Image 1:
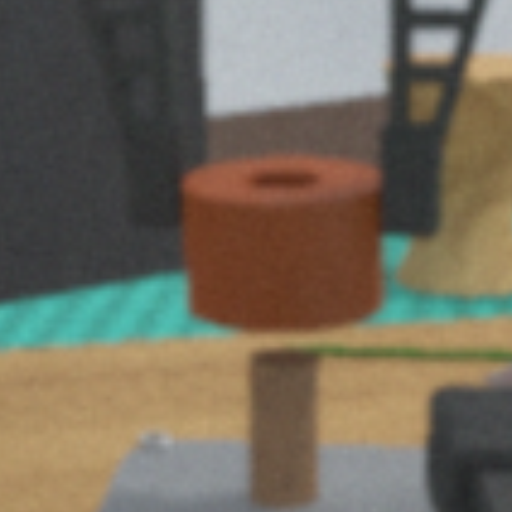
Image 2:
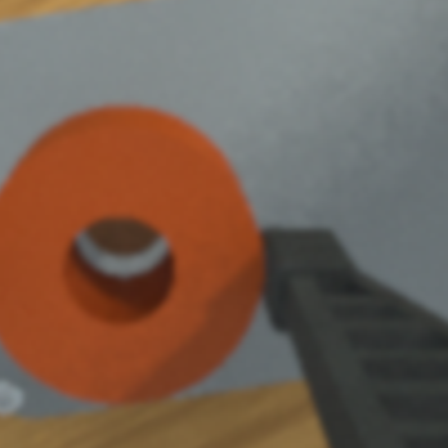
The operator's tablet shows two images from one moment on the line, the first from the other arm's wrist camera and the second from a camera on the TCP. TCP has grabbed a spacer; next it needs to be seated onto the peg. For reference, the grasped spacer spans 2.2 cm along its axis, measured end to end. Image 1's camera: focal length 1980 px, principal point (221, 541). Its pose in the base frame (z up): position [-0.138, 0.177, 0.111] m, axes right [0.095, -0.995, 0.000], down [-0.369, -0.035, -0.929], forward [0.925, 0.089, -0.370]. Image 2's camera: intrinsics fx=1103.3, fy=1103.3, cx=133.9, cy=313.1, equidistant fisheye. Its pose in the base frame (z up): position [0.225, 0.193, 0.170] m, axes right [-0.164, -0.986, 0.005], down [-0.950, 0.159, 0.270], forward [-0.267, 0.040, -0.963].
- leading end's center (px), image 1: (285, 305)
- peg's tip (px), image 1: (284, 357)
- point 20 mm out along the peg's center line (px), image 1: (285, 244)
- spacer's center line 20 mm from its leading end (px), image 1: (283, 191)
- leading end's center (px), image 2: (123, 228)
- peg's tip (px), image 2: (123, 215)
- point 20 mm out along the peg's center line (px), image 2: (123, 244)
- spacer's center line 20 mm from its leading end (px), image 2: (119, 266)
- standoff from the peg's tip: 9.3 mm
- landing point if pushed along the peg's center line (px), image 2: (123, 215)
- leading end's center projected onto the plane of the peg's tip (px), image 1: (284, 356)
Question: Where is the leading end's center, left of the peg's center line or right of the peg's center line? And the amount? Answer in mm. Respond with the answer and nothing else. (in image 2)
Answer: 0.0 mm
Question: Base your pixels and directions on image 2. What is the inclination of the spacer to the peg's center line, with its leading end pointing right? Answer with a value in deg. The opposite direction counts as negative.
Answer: +1.0
